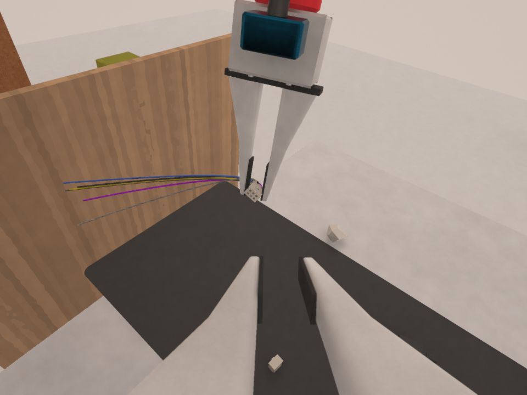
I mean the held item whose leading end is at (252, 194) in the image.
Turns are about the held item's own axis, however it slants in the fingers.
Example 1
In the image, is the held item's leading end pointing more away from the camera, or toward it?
toward
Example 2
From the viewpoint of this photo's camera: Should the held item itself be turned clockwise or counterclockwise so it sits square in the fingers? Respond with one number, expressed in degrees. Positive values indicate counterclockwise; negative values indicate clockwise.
29
